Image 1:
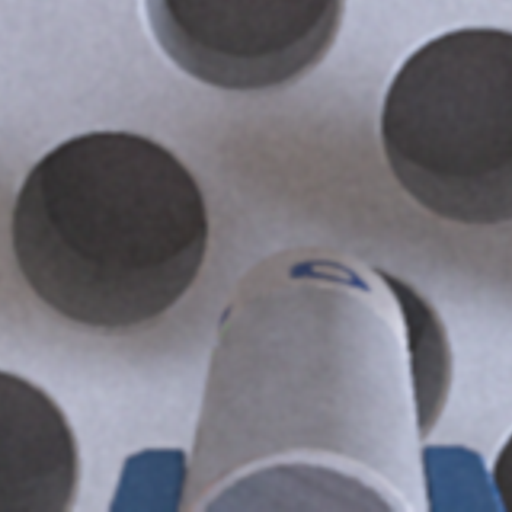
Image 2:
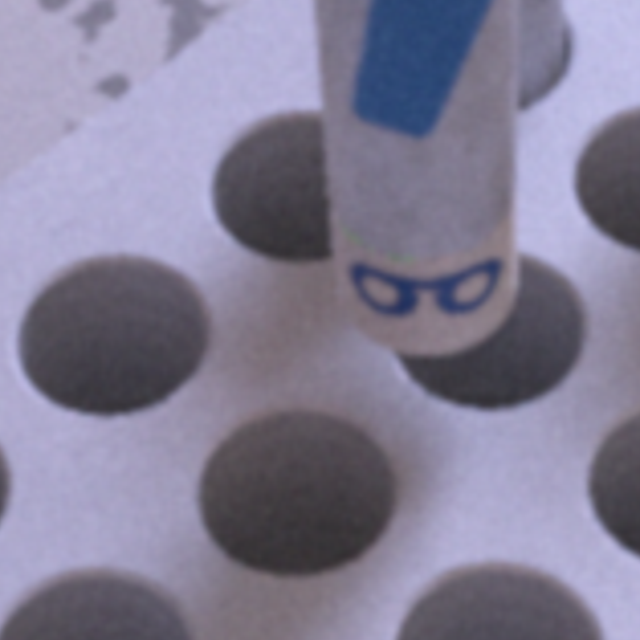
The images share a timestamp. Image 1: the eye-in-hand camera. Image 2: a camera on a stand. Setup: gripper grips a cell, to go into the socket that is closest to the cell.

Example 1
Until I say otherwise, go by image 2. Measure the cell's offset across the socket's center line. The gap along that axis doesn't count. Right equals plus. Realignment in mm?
4.8 mm
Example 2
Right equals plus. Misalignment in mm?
-4.8 mm
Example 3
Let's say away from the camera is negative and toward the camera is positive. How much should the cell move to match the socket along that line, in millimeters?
-1.7 mm
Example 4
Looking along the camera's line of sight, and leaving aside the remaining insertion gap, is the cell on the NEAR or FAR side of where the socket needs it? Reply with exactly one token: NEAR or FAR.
NEAR
